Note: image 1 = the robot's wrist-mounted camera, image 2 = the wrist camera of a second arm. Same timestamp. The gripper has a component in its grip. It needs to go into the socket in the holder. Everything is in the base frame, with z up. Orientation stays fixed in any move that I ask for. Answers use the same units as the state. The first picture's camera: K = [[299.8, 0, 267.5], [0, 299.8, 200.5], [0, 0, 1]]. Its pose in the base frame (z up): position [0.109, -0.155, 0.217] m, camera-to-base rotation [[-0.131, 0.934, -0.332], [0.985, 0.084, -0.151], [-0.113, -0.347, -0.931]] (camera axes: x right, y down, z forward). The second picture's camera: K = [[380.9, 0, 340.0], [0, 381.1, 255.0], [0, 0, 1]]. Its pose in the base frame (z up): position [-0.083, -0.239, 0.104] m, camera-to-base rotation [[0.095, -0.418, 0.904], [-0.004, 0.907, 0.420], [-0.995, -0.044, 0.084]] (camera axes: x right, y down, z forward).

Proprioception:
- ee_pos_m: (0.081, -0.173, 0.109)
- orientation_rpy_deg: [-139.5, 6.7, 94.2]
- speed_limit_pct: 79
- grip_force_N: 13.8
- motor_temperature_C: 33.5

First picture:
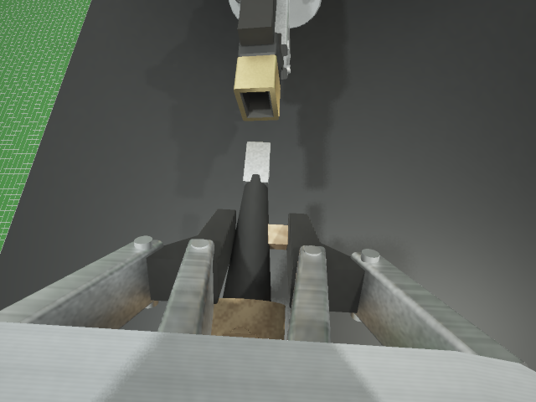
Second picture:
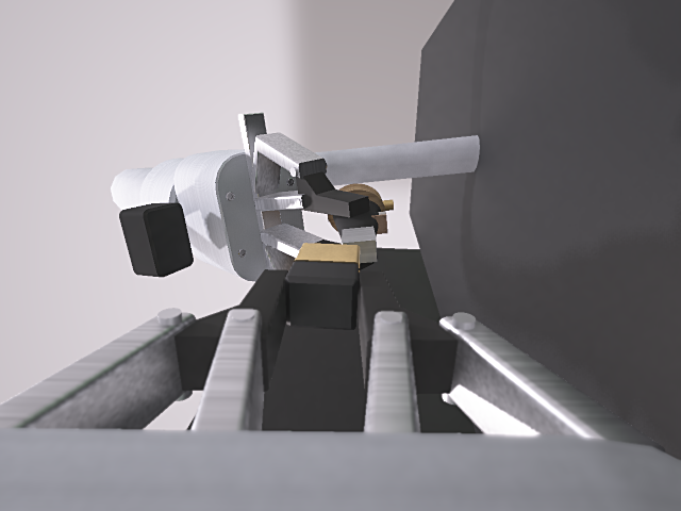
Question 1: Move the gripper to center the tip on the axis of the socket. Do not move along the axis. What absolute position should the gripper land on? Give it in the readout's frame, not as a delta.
(0.081, -0.173, 0.119)
